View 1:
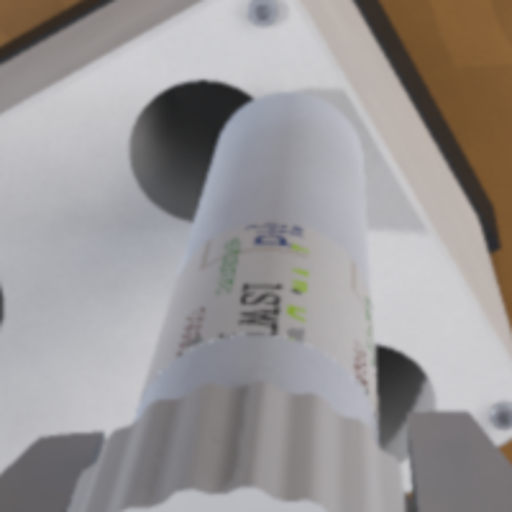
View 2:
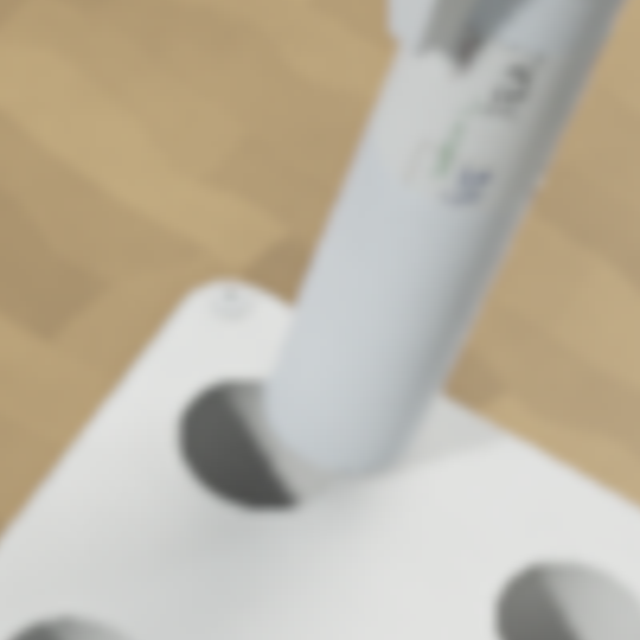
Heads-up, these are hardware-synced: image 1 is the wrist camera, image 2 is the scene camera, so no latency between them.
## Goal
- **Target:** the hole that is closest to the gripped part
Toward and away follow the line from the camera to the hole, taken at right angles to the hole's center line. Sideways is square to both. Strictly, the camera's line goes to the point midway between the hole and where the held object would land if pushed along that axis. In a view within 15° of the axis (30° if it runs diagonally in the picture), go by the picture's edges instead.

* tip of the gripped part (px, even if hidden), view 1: (289, 160)
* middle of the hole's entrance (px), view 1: (205, 152)
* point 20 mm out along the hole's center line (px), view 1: (190, 197)
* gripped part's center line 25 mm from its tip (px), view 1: (282, 219)
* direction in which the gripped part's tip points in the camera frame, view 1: [-0.03, -0.25, 0.97]
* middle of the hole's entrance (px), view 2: (256, 444)
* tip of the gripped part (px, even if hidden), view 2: (341, 410)
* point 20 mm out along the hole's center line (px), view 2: (294, 353)
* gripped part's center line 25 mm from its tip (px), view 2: (392, 295)
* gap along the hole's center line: 2 mm
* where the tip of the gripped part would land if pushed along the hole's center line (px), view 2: (337, 418)
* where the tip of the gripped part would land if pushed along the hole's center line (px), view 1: (290, 157)
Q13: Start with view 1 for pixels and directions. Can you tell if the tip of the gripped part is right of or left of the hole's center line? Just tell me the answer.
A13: right
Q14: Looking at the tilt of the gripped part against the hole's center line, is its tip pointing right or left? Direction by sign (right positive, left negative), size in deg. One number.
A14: 0
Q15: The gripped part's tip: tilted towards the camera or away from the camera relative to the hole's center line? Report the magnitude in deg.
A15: 0°
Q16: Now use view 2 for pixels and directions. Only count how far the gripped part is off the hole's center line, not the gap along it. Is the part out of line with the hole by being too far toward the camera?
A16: No
